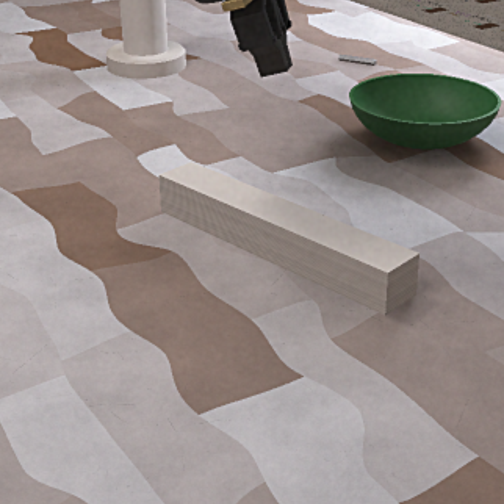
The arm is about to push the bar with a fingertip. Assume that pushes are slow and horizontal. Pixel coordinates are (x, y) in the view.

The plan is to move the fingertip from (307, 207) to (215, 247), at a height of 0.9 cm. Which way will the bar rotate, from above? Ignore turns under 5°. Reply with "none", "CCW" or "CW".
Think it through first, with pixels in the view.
In the view, it goes mostly left.
The center of mass is at (277, 230). Projected to the push's height, it's at (277, 239).
The push's line passes above the center of mass.
Pushing left, above the center of mass, turns it counterclockwise.
Answer: CCW
